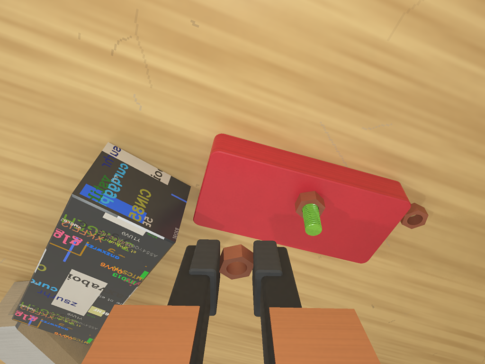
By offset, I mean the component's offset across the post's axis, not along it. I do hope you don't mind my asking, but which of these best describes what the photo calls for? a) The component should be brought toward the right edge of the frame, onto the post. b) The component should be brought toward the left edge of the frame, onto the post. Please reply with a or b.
a
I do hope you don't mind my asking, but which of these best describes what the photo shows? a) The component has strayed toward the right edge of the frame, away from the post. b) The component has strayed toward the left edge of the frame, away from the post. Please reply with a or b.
b
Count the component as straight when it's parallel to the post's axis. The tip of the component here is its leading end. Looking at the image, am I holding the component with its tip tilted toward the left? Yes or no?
Yes
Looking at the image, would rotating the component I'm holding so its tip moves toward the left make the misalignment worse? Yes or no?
Yes
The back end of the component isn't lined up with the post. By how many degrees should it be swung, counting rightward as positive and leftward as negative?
-7°
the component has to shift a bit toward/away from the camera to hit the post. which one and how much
away, 4.9 mm
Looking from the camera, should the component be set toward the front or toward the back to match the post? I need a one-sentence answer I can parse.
It should be set toward the back.
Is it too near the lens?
Yes
